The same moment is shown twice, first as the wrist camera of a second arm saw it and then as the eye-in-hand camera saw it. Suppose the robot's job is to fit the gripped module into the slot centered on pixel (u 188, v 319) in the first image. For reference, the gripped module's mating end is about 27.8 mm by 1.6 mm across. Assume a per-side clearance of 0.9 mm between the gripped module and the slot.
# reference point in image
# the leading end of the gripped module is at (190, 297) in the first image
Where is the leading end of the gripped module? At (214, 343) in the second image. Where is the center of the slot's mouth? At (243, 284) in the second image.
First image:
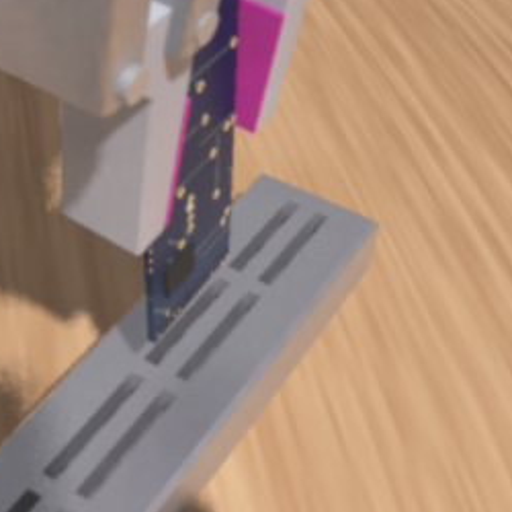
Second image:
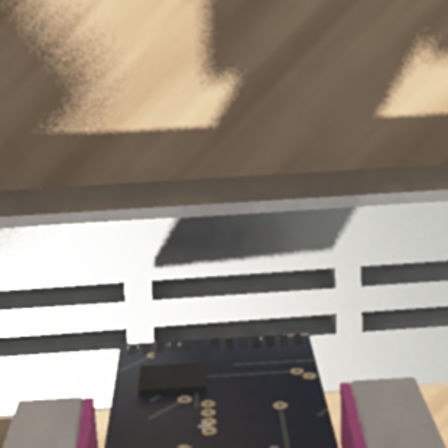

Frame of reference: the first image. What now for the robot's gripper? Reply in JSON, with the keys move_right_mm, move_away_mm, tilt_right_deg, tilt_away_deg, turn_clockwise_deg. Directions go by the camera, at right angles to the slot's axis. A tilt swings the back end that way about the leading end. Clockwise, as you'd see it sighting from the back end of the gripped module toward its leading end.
{"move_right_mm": 0.0, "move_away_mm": 6.8, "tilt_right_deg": 2, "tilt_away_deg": 3, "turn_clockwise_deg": 1}

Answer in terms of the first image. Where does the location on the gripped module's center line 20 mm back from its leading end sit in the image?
(190, 222)

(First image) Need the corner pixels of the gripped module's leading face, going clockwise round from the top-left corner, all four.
(222, 253), (228, 256), (155, 344), (147, 341)

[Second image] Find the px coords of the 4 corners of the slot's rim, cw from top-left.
(150, 280), (335, 267), (335, 288), (151, 300)

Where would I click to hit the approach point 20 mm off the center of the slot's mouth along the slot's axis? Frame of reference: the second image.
(258, 337)

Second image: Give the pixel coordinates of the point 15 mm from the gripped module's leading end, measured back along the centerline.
(217, 391)

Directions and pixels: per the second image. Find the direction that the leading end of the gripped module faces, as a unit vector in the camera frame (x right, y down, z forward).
[-0.02, -0.12, 0.99]

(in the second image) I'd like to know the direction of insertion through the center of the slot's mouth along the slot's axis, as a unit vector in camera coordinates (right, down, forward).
[-0.08, -0.12, 0.99]

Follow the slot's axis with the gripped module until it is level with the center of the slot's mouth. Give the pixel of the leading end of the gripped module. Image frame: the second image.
(208, 307)

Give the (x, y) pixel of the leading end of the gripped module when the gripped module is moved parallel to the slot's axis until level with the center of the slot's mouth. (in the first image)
(187, 342)

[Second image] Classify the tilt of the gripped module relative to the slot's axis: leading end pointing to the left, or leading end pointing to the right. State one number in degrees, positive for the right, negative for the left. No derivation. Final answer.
+3.0
